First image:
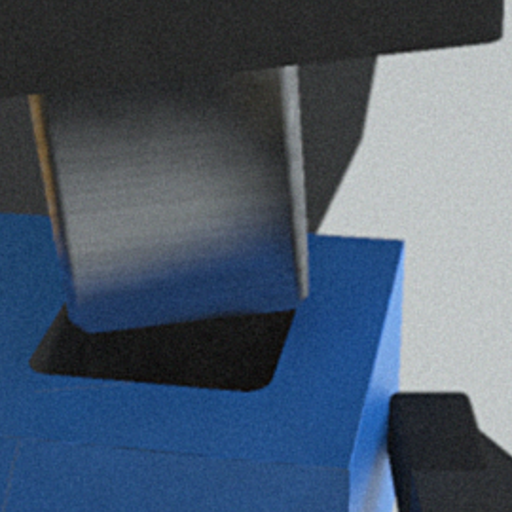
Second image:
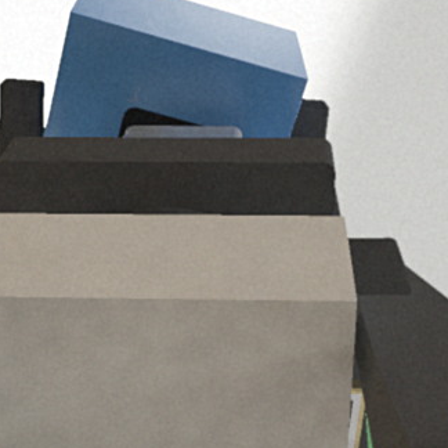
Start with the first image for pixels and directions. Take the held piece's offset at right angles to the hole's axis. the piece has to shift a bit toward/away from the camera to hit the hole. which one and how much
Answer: toward, 1.1 mm

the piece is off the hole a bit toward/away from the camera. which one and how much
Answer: away, 1.1 mm

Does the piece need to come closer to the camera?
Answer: Yes.

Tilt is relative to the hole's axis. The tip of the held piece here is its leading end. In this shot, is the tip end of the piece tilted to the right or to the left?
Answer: It's tilted to the right.

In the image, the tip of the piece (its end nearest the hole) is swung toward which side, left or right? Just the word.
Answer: right

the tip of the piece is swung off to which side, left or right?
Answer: right

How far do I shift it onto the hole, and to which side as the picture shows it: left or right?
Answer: 2.3 mm to the left

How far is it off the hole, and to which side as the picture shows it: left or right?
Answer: 2.3 mm to the right

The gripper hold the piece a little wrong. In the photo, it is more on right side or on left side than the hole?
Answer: Right side

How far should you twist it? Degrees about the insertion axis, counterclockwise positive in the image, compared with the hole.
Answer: -17

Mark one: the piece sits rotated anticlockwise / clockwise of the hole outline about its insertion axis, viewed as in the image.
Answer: anticlockwise

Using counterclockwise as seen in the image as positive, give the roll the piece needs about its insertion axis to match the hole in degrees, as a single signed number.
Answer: -17
